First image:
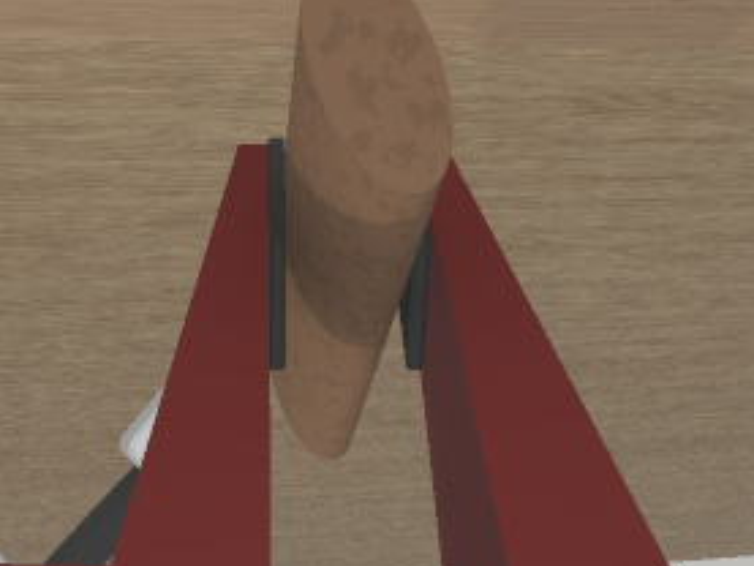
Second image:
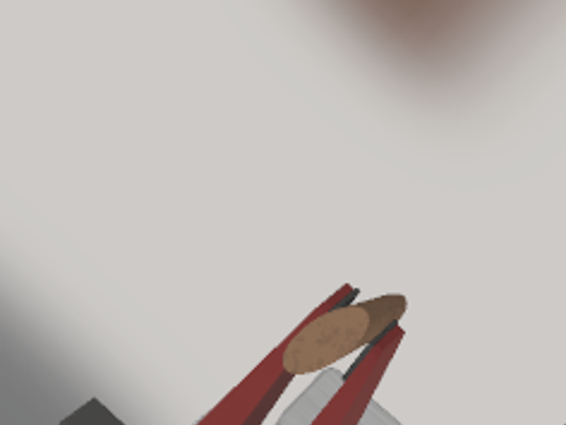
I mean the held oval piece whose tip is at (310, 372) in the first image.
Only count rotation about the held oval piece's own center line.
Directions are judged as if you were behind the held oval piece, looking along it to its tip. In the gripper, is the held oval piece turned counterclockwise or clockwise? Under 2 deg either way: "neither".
Counterclockwise
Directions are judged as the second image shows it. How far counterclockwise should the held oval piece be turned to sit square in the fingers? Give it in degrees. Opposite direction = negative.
15
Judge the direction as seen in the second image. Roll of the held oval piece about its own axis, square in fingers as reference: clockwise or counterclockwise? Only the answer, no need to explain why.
Clockwise
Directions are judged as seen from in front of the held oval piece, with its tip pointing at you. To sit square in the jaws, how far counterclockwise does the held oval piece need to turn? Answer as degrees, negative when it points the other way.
15
